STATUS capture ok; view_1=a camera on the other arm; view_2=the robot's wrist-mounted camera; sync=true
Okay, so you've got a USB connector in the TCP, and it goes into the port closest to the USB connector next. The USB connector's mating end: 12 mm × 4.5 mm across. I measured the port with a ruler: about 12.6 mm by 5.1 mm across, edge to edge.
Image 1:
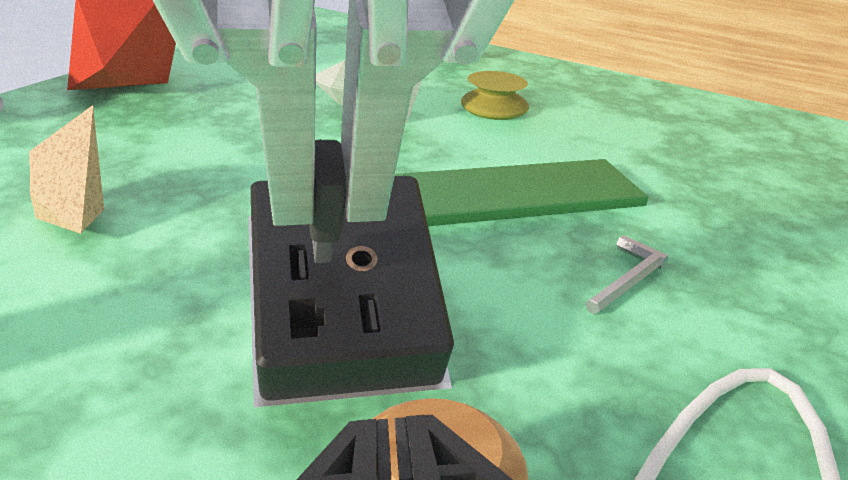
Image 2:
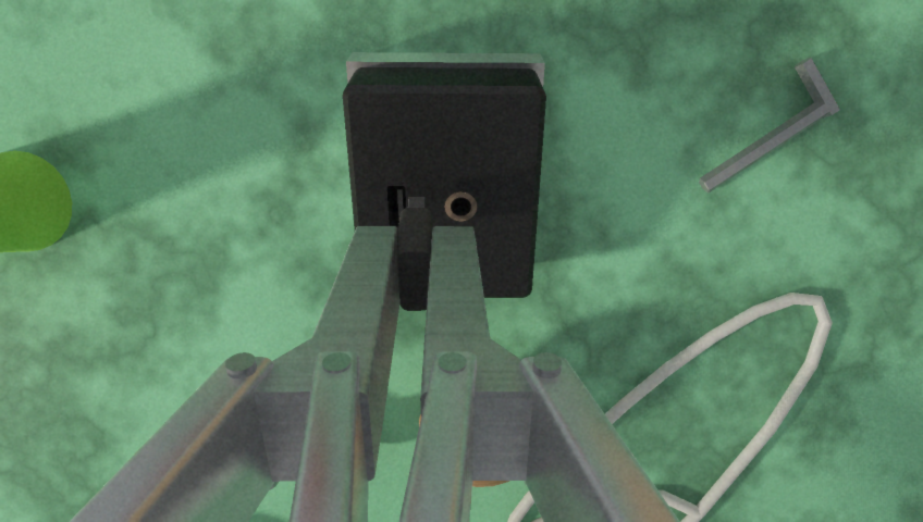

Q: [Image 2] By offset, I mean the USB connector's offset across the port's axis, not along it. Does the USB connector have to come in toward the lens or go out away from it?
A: out
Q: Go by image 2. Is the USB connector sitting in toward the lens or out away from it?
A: in
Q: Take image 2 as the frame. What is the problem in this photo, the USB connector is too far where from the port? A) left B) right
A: B
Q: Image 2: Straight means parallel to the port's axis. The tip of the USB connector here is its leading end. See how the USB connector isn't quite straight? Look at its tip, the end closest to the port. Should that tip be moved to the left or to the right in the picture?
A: Right
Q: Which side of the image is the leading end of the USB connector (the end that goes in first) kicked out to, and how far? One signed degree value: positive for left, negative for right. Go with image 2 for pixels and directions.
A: 2°
